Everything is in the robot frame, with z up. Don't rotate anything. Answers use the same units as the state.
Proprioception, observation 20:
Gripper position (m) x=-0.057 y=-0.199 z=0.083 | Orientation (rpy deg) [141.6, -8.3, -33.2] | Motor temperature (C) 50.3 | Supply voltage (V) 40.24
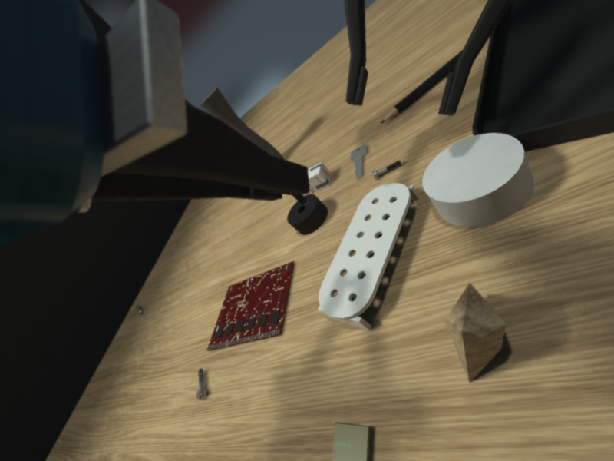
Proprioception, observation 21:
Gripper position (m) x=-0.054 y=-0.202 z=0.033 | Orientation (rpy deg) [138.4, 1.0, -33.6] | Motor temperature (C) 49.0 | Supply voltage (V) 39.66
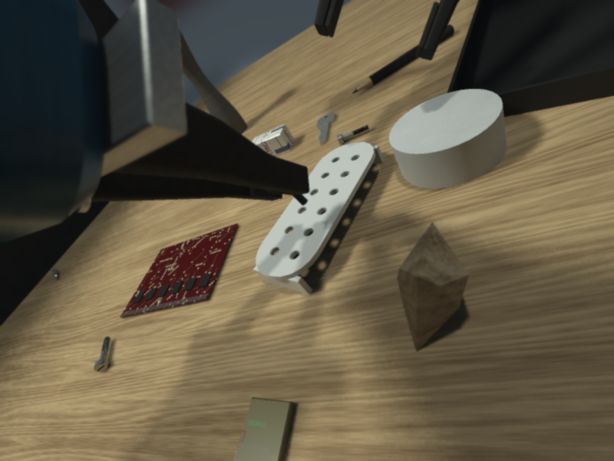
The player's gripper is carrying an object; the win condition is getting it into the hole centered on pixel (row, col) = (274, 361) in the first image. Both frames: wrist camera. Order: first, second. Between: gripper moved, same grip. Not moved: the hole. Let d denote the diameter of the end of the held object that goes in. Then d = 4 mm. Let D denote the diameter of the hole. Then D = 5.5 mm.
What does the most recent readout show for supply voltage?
39.66 V
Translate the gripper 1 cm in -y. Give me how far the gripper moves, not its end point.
x=0.000 y=-0.010 z=0.000
